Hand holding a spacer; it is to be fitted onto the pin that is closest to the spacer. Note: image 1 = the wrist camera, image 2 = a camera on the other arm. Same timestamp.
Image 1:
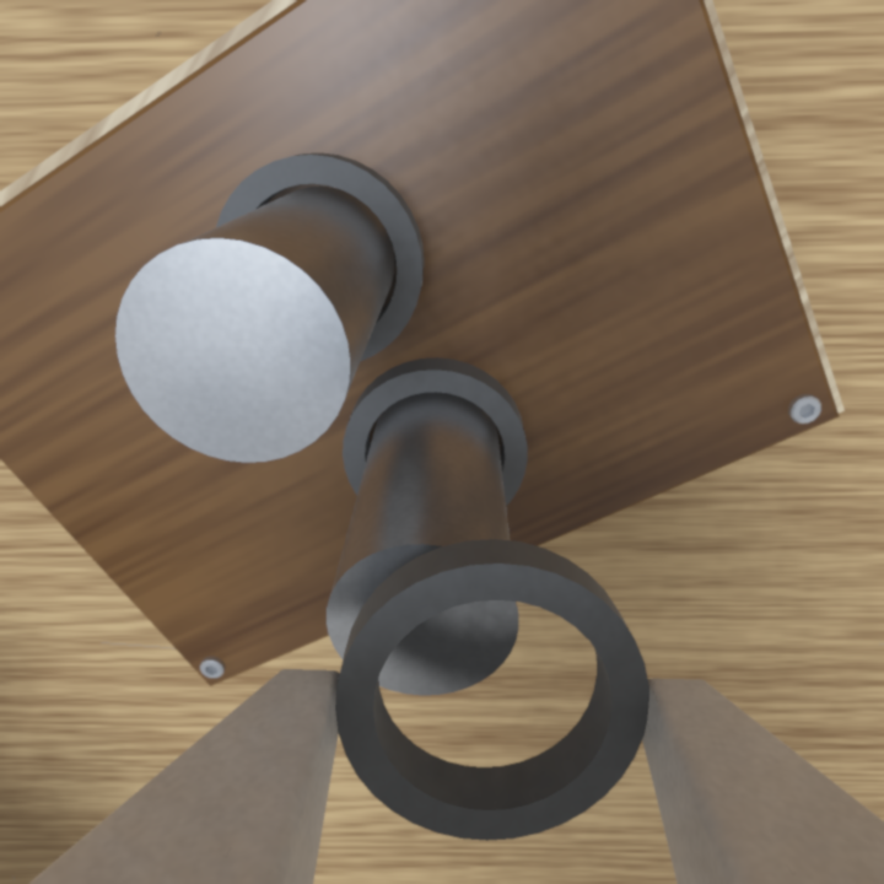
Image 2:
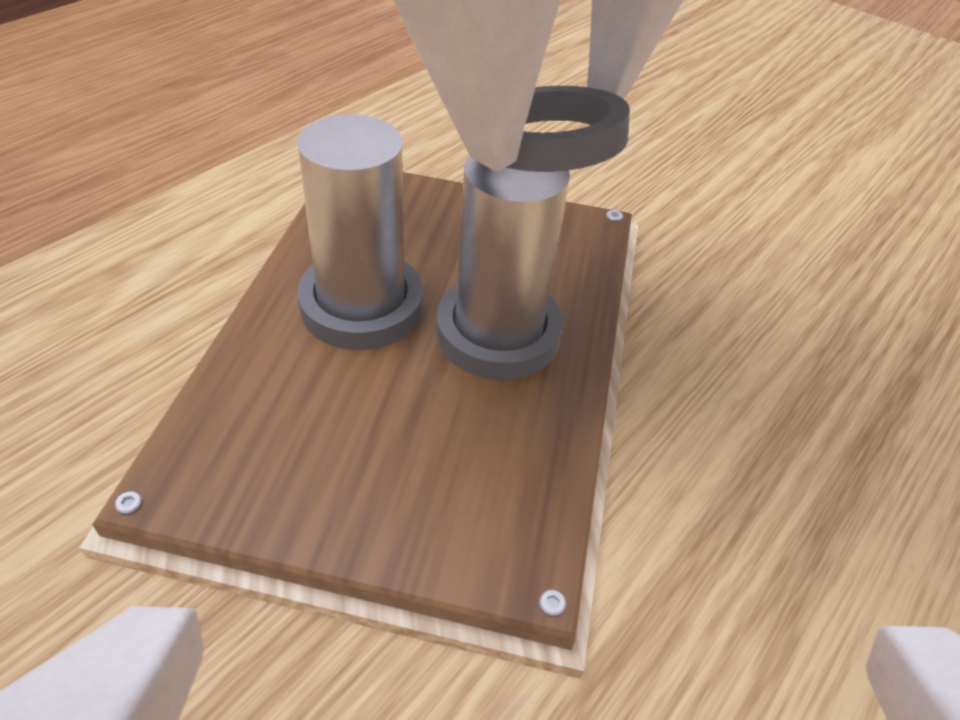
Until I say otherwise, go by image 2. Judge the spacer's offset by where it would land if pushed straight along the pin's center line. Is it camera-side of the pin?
No.

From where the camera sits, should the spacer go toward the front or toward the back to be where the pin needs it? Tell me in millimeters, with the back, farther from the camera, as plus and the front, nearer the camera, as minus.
-4.8 mm

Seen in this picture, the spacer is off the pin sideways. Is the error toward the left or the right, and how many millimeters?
Toward the right, 6.3 mm

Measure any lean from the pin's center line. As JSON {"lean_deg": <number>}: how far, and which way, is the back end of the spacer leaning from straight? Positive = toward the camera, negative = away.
{"lean_deg": -9}

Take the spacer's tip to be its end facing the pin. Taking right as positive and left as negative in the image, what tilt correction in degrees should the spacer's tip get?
-9°

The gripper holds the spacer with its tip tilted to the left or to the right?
The tip is tilted to the right.

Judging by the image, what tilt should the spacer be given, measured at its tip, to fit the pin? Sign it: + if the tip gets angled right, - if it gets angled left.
-9°
